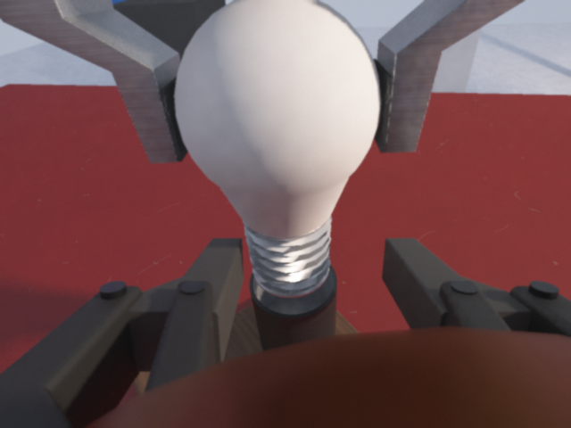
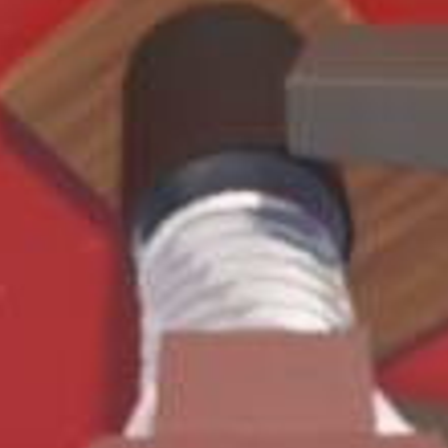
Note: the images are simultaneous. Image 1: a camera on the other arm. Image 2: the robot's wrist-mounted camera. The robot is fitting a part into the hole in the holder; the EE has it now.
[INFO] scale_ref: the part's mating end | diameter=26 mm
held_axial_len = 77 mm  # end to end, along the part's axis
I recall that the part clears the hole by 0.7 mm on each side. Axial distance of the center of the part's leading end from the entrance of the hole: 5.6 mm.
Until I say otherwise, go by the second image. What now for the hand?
It's lined up and straight, so slide it straight in.
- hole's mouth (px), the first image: [293, 280]
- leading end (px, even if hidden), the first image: [291, 268]
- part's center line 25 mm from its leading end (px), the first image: [286, 209]
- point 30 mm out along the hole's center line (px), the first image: [287, 211]
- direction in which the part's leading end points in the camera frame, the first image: [0.07, 0.78, 0.62]
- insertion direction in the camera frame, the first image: [0.07, 0.78, 0.62]
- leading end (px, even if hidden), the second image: [240, 271]
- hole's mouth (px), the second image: [239, 242]
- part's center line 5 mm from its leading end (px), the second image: [243, 296]
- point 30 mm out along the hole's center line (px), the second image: [257, 404]
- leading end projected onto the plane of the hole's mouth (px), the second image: [237, 244]
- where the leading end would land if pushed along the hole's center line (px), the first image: [292, 279]

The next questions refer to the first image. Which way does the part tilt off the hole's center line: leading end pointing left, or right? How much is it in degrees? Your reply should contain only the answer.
0°
